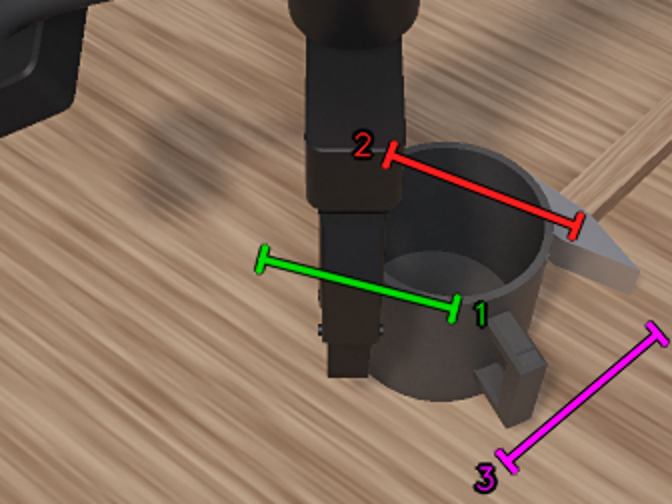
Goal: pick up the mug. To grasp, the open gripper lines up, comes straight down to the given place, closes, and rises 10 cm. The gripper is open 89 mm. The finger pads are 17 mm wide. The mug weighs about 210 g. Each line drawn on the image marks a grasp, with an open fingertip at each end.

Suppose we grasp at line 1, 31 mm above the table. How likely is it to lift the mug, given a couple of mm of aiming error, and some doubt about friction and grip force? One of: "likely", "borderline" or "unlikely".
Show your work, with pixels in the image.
Open fingertips: (262, 259) and (454, 308)
Way in: clear.
The fingers overlap it by 49 mm from their tips.
Width at the pads: 7 mm
Once gripped, the pads press on it about 5° from head-on.
Weight: about 210 g
Center of mass: (447, 292), 43 mm horizontally from the middle of where it's gripped
The pads can hold that.
Answer: likely
